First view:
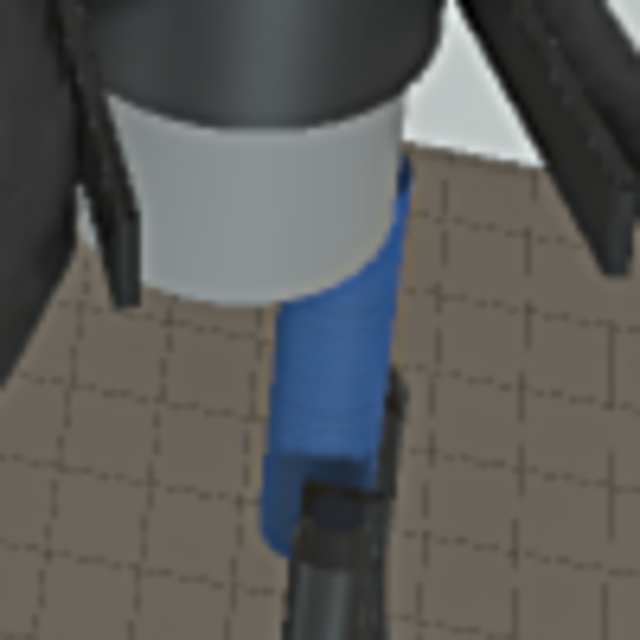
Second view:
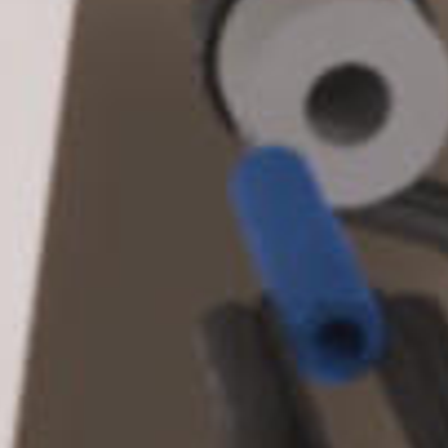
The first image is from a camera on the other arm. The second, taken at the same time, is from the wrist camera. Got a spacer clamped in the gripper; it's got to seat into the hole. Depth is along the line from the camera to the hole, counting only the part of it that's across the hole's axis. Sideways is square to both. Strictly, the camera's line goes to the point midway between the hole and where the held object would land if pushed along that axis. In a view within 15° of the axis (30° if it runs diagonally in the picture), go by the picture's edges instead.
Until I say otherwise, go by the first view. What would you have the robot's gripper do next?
Move the spacer 6.9 mm to the left and 6.0 mm toward the viewer. Then guide it straight in.
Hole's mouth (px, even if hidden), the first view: (229, 195)
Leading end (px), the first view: (351, 168)
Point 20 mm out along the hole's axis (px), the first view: (211, 442)
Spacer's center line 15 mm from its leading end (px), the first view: (331, 353)
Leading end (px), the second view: (271, 183)
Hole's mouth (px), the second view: (348, 105)
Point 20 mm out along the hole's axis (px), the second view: (398, 193)
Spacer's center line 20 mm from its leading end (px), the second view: (313, 280)
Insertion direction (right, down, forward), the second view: [-0.09, -0.48, 0.87]
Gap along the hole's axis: 2.0 mm
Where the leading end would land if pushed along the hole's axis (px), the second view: (268, 175)
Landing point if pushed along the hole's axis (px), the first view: (354, 142)

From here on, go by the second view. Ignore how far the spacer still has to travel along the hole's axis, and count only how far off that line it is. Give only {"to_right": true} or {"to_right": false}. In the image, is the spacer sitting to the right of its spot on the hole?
{"to_right": false}
